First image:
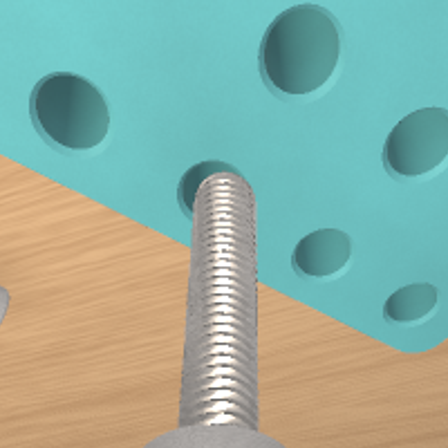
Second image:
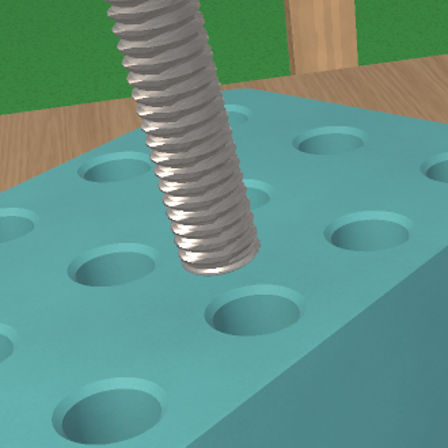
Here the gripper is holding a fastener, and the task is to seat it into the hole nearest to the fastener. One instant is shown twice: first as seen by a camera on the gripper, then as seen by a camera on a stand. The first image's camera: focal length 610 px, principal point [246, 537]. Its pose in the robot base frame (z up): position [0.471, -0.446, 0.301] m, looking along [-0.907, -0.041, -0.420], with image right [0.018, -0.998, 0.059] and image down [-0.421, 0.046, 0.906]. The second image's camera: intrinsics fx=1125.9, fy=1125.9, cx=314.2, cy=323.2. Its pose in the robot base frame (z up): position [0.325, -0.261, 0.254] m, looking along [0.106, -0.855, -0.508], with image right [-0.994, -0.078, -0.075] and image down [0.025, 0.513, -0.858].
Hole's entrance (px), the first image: [213, 196]
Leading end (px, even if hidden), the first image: [225, 201]
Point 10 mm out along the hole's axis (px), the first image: [214, 221]
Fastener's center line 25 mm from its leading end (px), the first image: [223, 262]
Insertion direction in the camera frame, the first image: [-0.06, -0.91, 0.42]
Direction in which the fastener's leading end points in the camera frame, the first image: [0.00, -0.86, 0.52]
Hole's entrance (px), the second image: [255, 309]
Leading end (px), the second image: [221, 255]
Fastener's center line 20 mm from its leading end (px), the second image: [195, 162]
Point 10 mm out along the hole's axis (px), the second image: [250, 263]
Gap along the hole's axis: 0.010 m
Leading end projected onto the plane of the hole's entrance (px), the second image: [227, 302]
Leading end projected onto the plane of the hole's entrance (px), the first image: [223, 174]
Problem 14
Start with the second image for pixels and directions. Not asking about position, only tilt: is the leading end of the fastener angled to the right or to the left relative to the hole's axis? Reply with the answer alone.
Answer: Right
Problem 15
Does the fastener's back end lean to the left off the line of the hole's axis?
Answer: Yes
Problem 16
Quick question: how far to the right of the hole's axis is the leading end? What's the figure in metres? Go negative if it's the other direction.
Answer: -0.005
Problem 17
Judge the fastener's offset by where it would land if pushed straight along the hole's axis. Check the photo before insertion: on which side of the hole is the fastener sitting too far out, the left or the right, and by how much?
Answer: The left, 5 mm
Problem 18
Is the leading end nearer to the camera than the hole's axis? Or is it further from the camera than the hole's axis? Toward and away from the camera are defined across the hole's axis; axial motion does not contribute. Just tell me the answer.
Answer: Further
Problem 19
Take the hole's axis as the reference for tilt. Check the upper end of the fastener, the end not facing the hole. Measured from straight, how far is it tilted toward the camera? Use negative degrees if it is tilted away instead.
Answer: 2°
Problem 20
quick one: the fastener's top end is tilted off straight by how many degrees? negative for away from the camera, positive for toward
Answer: +2°
